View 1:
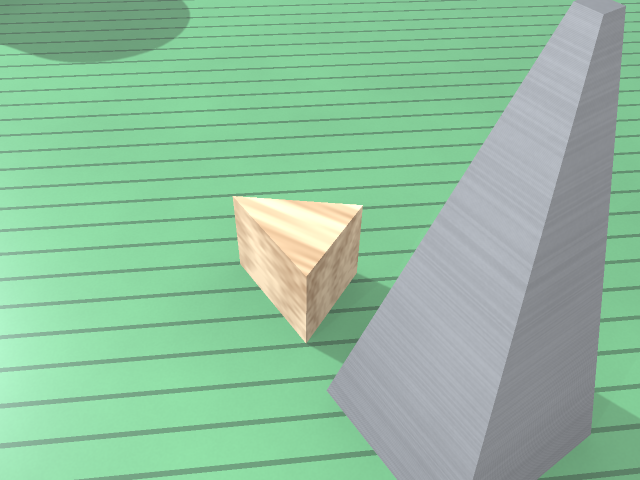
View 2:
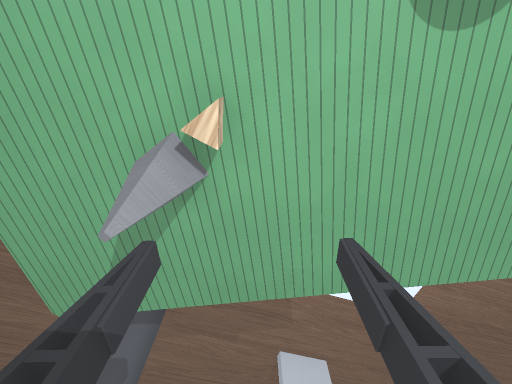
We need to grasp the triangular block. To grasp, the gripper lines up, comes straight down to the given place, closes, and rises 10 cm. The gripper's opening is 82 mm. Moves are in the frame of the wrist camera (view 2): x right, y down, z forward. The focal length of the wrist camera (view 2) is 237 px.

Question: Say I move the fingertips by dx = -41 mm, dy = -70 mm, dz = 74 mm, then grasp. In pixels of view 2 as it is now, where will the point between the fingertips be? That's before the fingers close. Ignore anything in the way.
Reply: (197, 136)

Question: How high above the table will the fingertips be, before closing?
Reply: 42 mm

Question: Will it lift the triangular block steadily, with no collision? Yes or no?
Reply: No

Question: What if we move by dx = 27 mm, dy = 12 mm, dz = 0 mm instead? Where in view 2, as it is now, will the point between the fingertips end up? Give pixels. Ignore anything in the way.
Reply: (307, 277)

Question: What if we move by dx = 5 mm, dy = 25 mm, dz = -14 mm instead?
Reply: (260, 324)

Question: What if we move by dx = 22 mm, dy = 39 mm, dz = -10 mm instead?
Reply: (300, 349)

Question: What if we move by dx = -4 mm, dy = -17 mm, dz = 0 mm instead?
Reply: (238, 214)
